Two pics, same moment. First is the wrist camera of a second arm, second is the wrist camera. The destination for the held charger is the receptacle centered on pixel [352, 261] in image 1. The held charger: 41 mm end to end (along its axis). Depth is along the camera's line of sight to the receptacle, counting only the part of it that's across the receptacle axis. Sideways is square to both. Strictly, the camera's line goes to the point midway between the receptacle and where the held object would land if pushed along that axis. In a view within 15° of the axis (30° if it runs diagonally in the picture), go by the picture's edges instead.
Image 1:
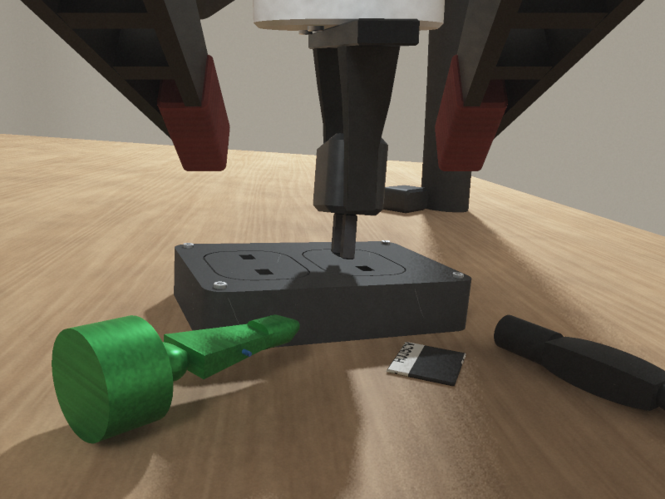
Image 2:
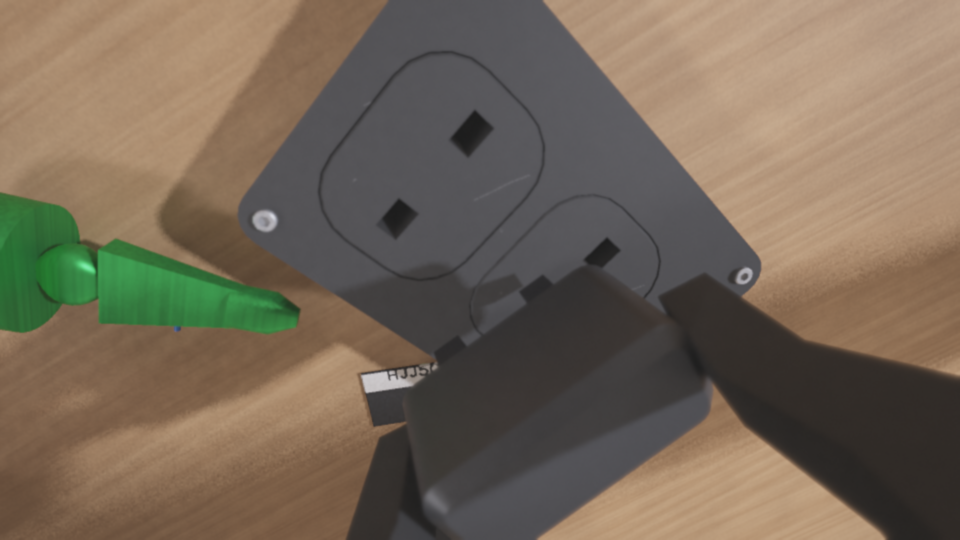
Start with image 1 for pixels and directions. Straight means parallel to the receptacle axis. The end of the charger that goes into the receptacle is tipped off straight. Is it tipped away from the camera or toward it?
toward

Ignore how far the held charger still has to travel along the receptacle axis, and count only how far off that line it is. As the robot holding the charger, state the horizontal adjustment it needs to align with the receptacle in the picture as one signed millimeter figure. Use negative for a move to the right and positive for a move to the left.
-4.2 mm

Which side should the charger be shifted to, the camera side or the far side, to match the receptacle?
The far side, 17.4 mm.

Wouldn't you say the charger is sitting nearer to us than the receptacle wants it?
Yes
